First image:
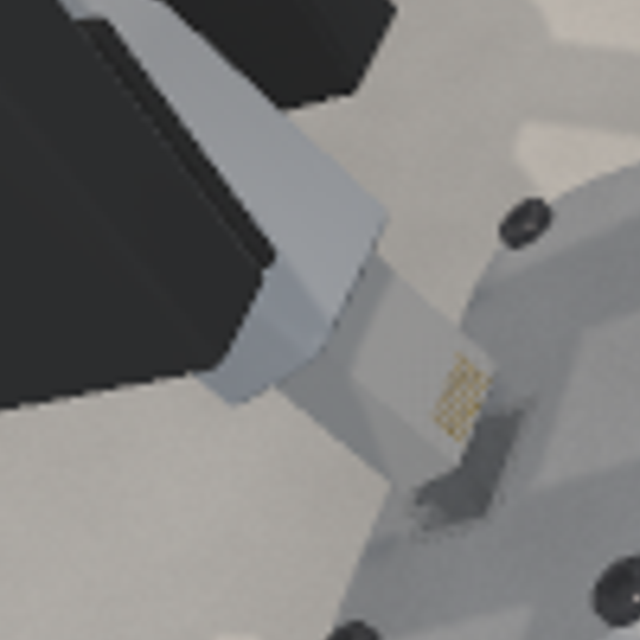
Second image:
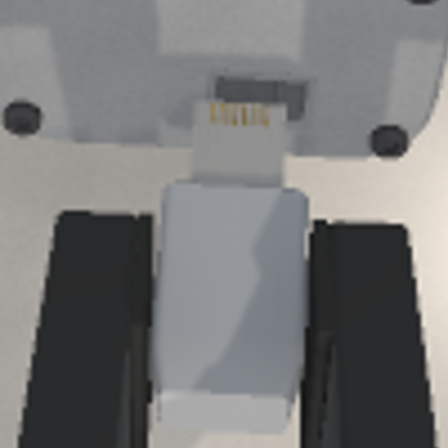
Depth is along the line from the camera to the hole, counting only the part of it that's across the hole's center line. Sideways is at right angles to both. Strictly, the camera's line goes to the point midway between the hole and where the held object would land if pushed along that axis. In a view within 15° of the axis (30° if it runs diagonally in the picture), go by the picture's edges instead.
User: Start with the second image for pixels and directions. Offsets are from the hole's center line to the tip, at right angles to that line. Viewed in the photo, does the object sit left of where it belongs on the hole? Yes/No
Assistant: Yes
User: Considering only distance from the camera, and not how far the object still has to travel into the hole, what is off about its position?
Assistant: It is too far from the camera
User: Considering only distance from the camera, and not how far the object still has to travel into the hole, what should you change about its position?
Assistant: Move it closer to the camera
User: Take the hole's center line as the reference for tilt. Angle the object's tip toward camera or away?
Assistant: away
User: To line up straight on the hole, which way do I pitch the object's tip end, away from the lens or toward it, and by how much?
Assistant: Away from the lens, 8.5°
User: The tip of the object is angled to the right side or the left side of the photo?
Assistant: It is angled to the right side.
